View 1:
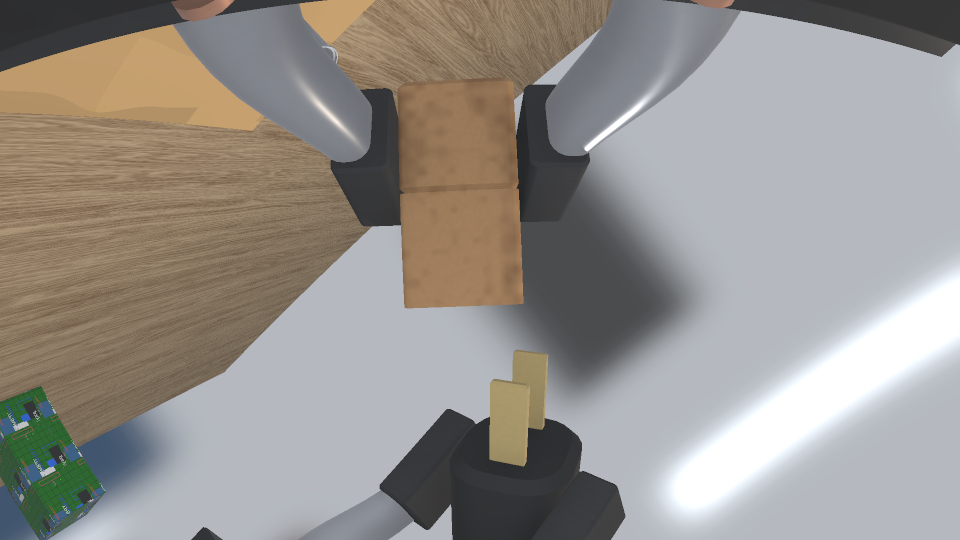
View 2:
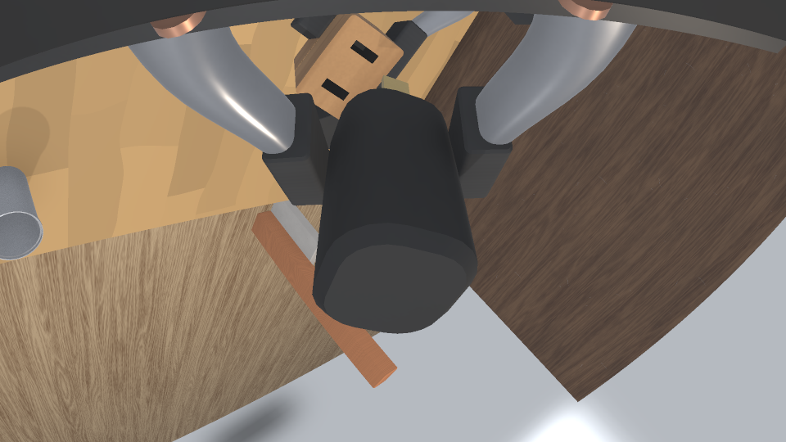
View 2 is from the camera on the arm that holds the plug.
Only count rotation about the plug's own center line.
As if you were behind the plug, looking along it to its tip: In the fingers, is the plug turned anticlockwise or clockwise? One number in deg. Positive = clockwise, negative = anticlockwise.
23

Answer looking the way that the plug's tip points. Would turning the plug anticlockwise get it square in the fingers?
Yes

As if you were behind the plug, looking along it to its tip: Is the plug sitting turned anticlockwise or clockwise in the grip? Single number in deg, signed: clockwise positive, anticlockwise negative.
23
